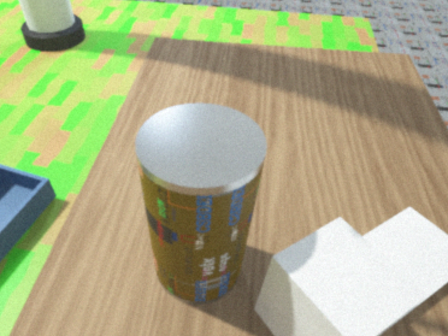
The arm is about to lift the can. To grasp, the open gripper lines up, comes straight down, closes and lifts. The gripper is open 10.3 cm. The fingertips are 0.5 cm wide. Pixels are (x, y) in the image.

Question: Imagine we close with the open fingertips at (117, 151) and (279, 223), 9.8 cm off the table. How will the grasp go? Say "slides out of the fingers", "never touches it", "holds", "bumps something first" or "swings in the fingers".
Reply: holds
